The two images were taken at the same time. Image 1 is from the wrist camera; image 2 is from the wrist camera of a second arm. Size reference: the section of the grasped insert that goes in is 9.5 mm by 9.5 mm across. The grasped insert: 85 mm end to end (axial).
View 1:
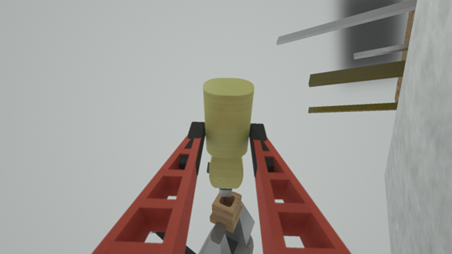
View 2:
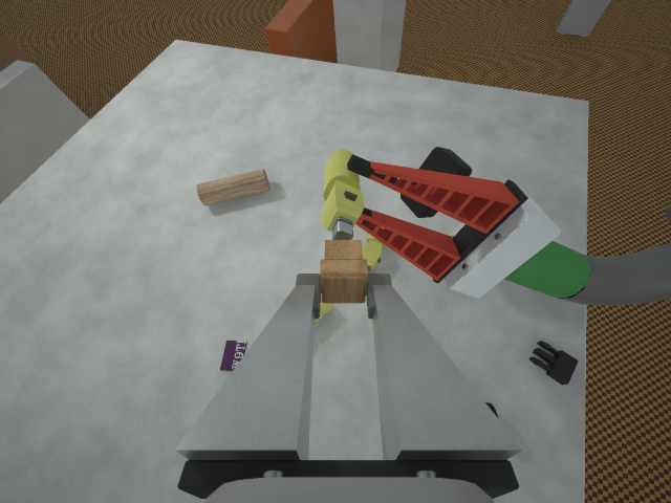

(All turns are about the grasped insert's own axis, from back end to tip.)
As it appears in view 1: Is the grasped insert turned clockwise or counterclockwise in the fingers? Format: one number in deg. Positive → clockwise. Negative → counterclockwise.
0
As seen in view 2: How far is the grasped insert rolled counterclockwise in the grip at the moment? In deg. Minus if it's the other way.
0
